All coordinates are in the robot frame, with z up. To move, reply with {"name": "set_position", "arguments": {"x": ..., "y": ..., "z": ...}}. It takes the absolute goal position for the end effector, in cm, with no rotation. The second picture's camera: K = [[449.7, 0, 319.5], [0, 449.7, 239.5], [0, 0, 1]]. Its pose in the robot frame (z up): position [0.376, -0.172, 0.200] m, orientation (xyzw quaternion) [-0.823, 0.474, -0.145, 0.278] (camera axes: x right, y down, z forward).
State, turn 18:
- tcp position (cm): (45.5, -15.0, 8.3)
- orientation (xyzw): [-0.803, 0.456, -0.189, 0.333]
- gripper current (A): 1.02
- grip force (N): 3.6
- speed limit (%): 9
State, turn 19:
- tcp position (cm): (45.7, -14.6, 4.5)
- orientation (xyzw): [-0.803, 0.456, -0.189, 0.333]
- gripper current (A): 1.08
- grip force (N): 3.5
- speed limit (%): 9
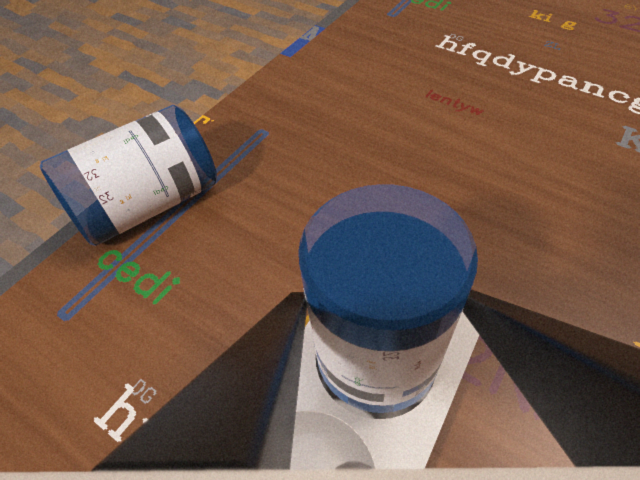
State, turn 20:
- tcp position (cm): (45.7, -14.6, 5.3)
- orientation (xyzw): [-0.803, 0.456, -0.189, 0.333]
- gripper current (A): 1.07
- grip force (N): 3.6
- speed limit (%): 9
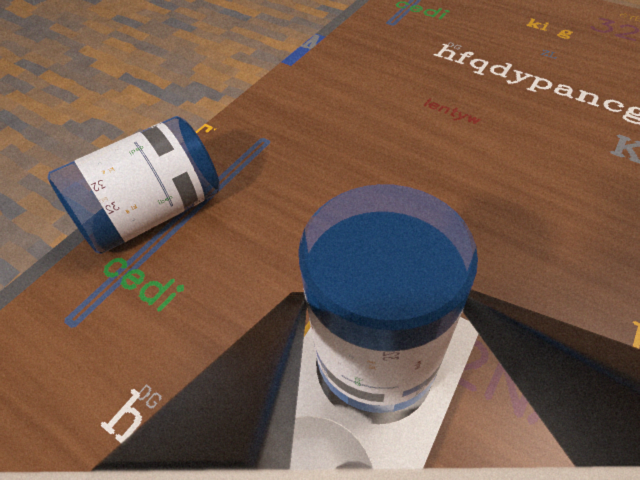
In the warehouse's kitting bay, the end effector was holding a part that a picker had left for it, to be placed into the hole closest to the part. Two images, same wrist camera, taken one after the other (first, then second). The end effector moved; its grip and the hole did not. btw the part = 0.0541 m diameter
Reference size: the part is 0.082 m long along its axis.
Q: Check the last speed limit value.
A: 9%

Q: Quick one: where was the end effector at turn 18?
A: (45.5, -15.0, 8.3)
